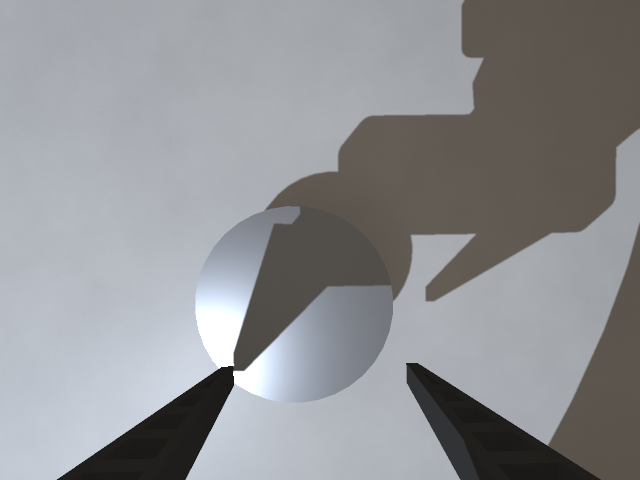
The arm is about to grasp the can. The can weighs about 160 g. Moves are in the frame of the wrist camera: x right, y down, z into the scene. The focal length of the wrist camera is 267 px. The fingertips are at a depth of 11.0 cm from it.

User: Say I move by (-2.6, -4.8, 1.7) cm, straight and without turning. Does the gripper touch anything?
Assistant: Yes.

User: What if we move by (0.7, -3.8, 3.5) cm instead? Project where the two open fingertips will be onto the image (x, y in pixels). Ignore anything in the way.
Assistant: (267, 272) and (397, 270)

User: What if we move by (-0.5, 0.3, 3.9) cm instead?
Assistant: (246, 345) and (373, 343)

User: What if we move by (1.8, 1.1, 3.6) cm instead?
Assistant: (288, 361) and (417, 358)

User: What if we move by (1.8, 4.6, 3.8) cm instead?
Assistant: (289, 423) and (417, 421)

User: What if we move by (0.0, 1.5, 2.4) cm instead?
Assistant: (248, 381) and (390, 379)

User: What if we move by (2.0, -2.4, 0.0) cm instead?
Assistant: (281, 316) and (453, 313)

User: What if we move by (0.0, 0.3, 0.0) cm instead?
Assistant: (232, 383) and (405, 379)
